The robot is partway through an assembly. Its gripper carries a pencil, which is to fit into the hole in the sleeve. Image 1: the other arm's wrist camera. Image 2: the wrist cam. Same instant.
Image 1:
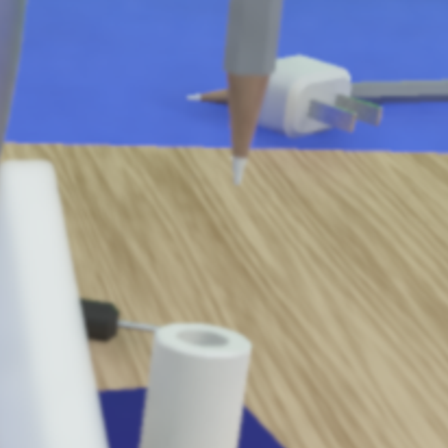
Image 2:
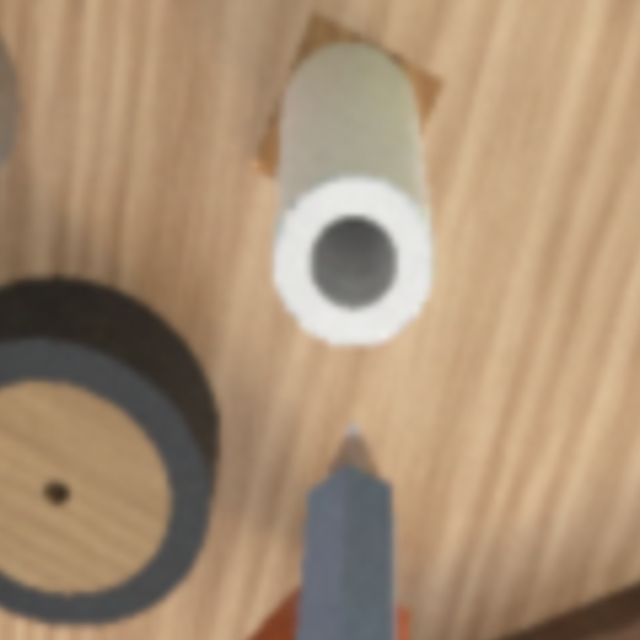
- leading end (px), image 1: (236, 184)
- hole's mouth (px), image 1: (202, 338)
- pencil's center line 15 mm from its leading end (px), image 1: (246, 91)
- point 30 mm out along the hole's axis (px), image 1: (225, 165)
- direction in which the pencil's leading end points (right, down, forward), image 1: [-0.02, 0.95, 0.31]
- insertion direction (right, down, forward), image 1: [-0.05, 0.94, 0.33]
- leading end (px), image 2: (354, 427)
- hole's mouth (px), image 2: (353, 263)
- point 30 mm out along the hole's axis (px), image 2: (357, 381)
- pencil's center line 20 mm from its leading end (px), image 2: (351, 520)
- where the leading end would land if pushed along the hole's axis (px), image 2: (351, 314)
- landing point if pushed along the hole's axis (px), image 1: (214, 348)

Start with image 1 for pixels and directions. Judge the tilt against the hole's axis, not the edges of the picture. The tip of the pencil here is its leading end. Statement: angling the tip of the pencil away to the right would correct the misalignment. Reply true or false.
false

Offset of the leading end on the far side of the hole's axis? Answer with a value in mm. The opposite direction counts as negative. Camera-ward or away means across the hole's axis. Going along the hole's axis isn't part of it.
-4.4

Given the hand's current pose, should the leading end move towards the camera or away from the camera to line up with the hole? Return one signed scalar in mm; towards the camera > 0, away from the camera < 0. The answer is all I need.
-4.4
